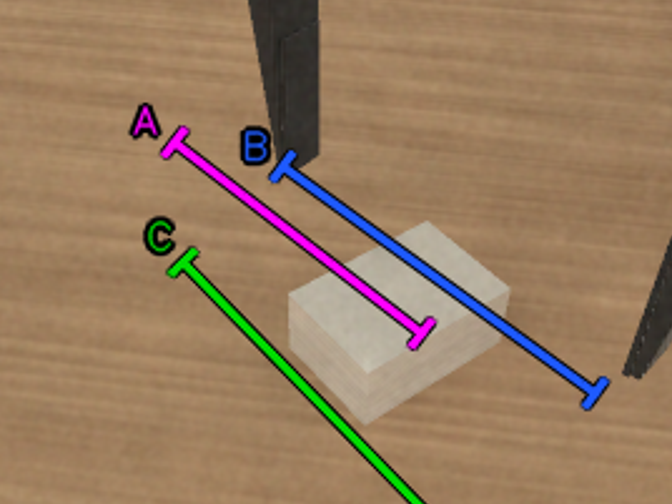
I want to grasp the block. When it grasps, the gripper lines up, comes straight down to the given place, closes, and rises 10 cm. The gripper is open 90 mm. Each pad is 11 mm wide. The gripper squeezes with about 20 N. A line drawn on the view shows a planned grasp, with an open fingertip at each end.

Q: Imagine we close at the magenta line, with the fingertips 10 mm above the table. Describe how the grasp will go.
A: A finger hits the block on the way in.
